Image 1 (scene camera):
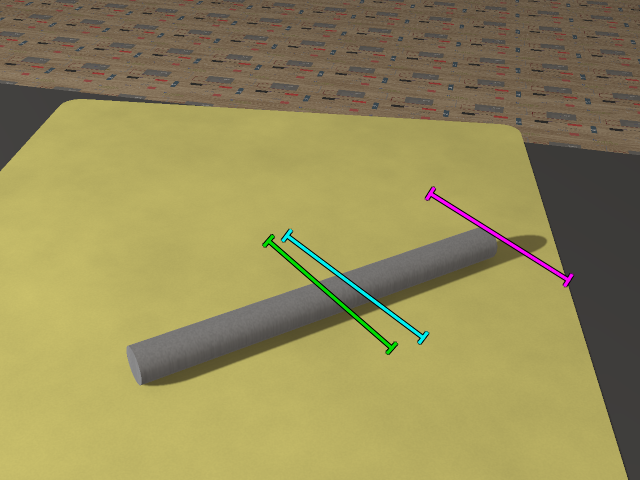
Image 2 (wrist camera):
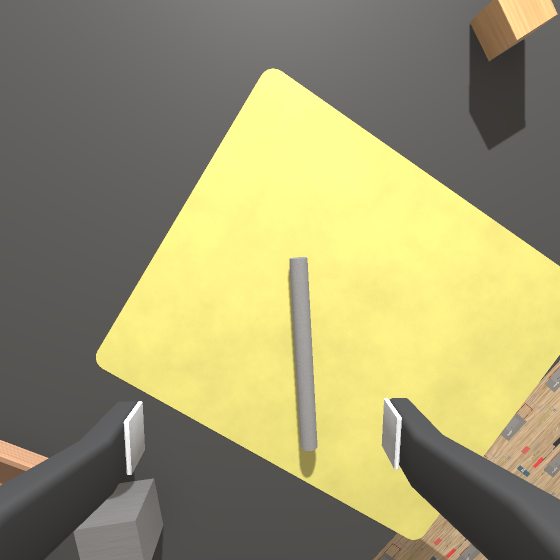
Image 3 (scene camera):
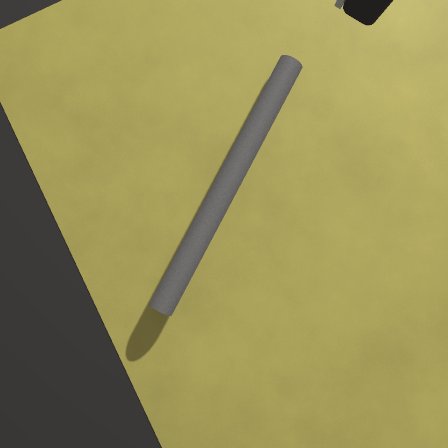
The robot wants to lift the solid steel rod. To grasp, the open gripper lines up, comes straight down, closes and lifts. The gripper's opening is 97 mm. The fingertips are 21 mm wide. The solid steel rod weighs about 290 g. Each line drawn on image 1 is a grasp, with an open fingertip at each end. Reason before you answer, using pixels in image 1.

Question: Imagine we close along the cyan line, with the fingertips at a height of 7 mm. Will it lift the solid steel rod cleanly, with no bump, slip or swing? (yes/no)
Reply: Open fingertips: [286, 235] and [423, 337]
Way in: clear.
The fingers overlap it by 10 mm from their tips.
Width at the pads: 17 mm
Once gripped, the pads press on it head-on.
Weight: about 290 g
Center of mass: [330, 296], 15 mm horizontally from the middle of where it's gripped
The pads can hold that.
Answer: yes
